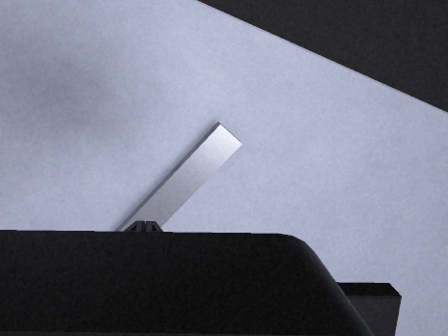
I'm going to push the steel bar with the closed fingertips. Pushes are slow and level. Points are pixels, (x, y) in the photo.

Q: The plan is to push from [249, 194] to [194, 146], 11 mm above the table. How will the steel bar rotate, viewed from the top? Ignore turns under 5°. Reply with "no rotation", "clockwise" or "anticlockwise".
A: anticlockwise
